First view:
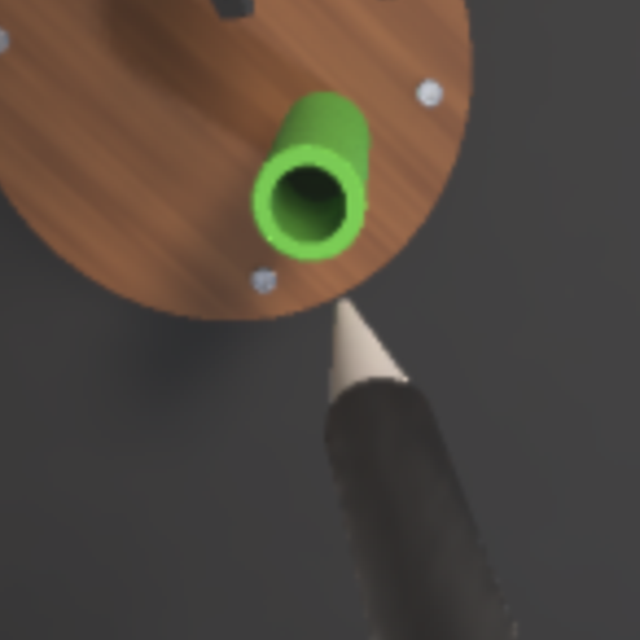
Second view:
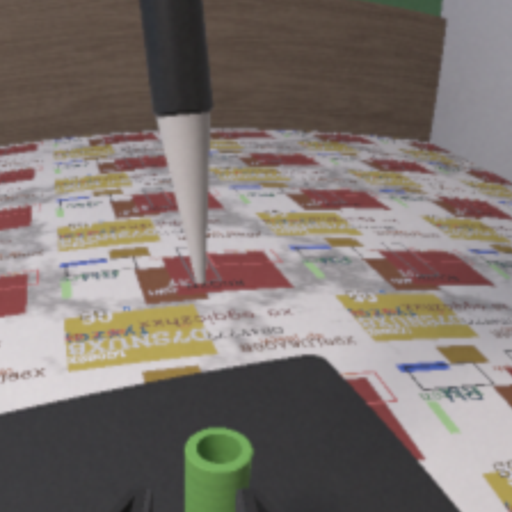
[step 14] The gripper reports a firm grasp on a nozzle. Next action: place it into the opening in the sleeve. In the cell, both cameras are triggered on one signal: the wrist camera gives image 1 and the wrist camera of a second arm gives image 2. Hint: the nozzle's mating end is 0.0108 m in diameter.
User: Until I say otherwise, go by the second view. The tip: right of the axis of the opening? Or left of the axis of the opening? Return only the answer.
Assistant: left
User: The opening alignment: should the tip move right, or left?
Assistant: right
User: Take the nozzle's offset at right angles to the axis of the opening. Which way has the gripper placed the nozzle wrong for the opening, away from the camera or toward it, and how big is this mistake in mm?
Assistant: Away from the camera, 6.0 mm.
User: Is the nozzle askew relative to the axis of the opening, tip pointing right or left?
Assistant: right
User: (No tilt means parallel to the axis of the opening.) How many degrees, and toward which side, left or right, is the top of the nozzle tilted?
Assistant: 7 degrees, left
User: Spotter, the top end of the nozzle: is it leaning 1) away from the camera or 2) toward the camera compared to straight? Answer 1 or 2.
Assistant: 1
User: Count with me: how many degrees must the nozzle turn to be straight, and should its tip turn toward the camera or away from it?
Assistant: 7 degrees, away from the camera.
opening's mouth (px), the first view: [308, 204]
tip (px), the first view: [343, 308]
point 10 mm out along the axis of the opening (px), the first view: [305, 217]
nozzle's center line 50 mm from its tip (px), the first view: [394, 478]
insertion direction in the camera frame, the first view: [-0.05, -0.45, 0.89]
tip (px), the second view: [200, 281]
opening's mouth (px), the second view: [219, 448]
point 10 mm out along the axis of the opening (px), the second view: [220, 417]
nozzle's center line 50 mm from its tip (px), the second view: [176, 52]
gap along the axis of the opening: 42.9 mm
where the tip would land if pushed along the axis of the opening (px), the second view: [197, 432]
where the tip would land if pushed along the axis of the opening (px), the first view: [350, 241]
